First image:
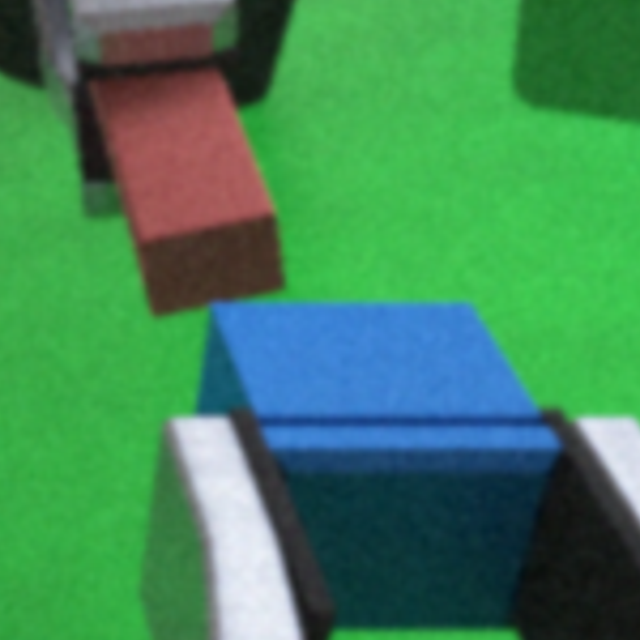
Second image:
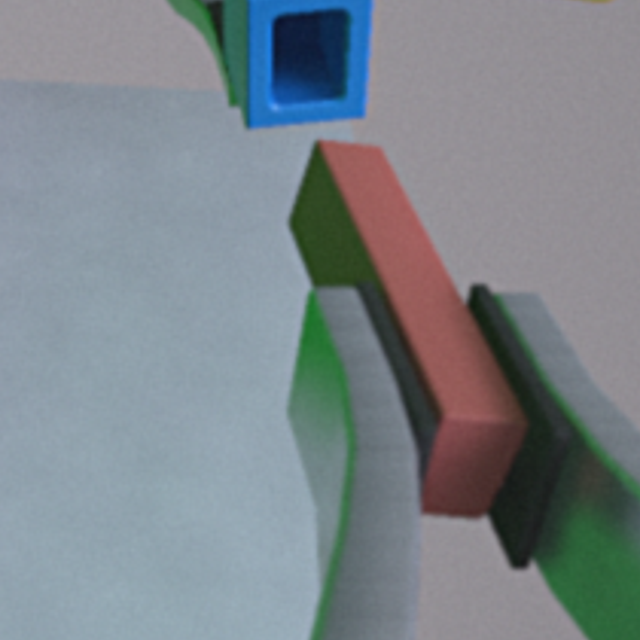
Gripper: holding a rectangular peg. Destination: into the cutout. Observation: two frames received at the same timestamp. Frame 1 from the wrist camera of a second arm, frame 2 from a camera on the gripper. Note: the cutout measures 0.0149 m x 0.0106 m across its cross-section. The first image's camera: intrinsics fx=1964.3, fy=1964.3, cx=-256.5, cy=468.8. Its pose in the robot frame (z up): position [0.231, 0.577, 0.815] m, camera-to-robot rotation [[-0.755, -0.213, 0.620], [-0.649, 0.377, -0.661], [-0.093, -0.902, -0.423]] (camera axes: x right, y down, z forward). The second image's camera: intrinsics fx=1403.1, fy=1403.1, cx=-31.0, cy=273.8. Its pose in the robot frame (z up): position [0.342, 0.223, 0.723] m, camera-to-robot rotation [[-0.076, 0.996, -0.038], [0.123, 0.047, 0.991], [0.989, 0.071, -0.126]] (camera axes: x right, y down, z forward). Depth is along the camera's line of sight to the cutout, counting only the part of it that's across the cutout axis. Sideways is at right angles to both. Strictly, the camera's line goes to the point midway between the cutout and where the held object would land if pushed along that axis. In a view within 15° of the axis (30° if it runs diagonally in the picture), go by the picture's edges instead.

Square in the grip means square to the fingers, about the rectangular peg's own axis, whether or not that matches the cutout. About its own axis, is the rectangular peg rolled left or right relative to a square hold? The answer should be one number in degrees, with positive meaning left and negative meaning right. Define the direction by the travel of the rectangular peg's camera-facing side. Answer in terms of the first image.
+7
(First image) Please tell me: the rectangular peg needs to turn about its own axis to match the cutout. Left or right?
right
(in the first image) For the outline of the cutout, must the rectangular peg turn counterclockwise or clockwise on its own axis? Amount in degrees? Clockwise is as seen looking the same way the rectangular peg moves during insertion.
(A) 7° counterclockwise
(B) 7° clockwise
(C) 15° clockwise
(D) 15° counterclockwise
D
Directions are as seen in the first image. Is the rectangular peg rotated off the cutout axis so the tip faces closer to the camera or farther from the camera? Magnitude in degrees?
farther, 1°
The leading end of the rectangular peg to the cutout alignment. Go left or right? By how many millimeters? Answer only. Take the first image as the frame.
right, 4.5 mm
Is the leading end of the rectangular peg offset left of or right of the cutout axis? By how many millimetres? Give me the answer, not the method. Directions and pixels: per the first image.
left, 4.5 mm
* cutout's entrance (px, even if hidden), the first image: [322, 390]
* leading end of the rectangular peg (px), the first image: [213, 267]
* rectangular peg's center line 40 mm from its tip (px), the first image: [157, 96]
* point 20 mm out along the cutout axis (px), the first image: [271, 281]
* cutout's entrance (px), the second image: [308, 60]
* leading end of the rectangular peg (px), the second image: [333, 186]
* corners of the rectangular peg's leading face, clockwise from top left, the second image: [314, 137], [383, 145], [351, 232], [285, 225]
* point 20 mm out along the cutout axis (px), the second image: [338, 133]
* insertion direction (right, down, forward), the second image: [-0.01, -0.61, 0.80]
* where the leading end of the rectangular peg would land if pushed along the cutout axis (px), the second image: [295, 86]
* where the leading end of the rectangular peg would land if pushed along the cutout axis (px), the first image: [272, 407]
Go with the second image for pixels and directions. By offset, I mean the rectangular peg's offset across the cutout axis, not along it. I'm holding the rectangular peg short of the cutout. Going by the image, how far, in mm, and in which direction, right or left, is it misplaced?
3.0 mm, left
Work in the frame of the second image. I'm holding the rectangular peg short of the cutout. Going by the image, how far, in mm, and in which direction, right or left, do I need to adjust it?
3.0 mm, right
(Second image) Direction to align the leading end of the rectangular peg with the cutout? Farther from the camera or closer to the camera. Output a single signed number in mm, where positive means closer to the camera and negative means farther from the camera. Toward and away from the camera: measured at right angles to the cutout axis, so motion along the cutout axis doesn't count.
+3.3
